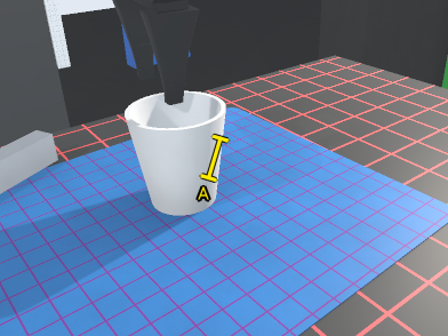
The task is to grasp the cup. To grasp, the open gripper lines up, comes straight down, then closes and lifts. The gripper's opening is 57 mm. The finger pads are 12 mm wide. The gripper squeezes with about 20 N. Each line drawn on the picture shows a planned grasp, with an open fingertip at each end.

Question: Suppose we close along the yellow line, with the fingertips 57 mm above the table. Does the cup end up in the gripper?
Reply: No
